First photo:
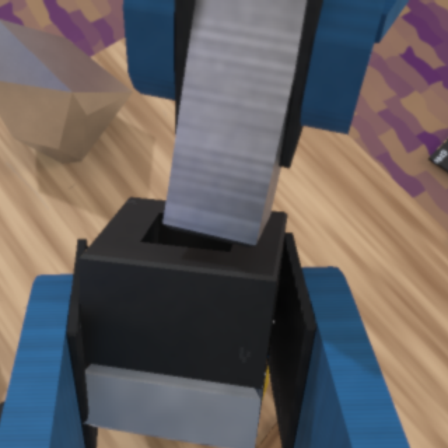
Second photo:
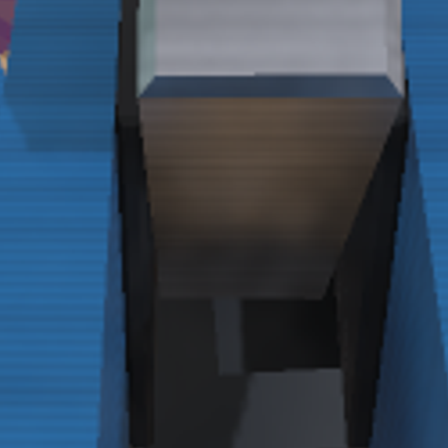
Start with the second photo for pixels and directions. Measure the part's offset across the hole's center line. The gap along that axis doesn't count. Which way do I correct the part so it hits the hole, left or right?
right

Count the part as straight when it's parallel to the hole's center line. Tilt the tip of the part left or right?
Left

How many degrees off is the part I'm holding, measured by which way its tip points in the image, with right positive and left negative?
6°

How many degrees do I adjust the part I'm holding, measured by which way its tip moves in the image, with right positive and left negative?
-6°

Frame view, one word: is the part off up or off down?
up

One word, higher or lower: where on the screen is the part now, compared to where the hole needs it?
higher

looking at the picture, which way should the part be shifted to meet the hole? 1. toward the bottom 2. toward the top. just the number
1

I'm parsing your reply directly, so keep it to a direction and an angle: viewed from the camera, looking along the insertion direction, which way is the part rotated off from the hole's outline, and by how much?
clockwise 4°
